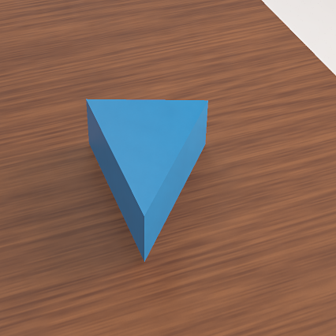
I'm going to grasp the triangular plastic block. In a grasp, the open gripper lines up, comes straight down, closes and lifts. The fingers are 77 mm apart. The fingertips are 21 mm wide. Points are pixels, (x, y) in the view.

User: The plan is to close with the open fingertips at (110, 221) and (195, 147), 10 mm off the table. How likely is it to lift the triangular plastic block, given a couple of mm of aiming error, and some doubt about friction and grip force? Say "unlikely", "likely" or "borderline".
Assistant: unlikely
